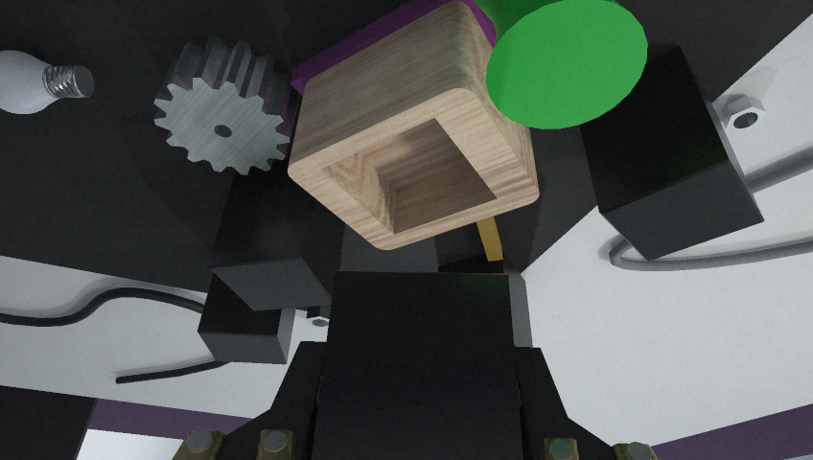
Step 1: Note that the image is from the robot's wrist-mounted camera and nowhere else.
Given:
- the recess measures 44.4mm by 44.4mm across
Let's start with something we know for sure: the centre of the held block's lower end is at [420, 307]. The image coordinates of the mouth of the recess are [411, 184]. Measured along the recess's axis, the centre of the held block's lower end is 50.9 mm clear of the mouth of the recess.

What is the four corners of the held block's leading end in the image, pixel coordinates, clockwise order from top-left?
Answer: [339, 269], [504, 273], [485, 337], [355, 334]

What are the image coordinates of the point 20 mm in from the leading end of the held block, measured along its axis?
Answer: [419, 378]

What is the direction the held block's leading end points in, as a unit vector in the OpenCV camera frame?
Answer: [0.03, -0.84, 0.55]

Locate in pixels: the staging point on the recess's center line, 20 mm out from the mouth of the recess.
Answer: [409, 231]

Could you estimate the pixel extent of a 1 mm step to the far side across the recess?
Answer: 1.9

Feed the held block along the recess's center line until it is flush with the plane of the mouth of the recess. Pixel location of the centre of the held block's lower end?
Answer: [422, 169]

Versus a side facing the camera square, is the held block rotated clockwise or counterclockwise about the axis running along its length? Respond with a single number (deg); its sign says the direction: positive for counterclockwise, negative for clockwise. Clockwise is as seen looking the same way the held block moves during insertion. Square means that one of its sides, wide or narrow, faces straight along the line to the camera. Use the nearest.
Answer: 0

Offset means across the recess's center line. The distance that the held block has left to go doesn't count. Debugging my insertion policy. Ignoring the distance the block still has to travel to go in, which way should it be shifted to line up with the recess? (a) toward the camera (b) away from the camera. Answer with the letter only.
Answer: b

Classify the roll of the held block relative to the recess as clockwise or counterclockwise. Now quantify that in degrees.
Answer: 32 deg clockwise

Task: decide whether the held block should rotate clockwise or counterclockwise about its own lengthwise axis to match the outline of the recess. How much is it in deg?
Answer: 32 deg counterclockwise

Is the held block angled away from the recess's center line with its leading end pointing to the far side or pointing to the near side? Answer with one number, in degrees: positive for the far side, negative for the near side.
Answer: -1
